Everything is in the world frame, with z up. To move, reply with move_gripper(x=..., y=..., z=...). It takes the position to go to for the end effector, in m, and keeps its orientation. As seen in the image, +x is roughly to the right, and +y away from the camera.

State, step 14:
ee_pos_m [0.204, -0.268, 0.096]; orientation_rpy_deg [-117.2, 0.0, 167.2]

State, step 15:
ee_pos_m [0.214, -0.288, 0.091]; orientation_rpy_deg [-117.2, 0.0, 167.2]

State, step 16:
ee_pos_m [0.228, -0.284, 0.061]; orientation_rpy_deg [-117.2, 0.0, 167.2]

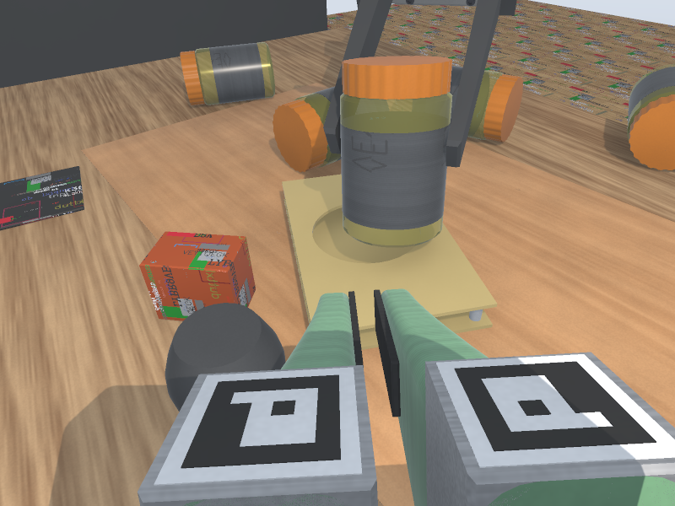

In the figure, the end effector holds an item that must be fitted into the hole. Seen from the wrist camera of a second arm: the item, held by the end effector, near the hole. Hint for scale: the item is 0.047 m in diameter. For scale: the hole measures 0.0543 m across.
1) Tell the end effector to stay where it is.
move_gripper(x=0.228, y=-0.284, z=0.061)
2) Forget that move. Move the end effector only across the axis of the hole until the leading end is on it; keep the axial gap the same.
move_gripper(x=0.215, y=-0.275, z=0.061)
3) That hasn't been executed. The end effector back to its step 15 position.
move_gripper(x=0.214, y=-0.288, z=0.091)
